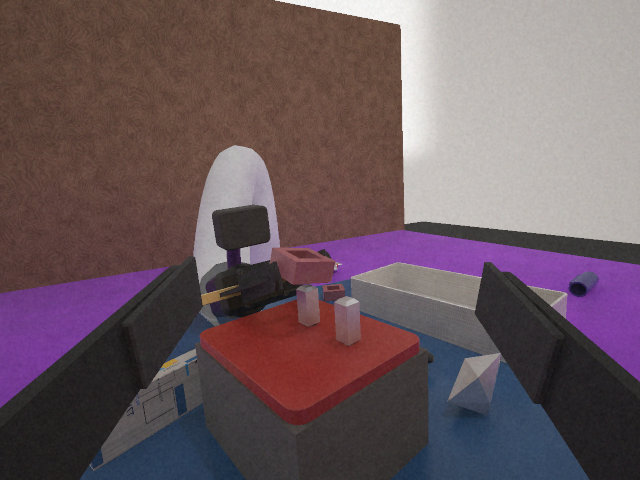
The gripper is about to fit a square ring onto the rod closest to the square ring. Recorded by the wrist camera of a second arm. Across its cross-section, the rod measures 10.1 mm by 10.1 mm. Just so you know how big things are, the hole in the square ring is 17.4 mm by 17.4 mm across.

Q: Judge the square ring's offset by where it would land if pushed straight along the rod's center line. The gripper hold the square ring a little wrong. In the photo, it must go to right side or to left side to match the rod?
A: Right side

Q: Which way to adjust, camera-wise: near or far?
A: Far.

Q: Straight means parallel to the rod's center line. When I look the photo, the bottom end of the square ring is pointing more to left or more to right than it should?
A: left

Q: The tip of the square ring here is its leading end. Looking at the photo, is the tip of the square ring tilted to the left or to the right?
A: To the left.

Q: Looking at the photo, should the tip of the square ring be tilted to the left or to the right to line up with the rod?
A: To the right.
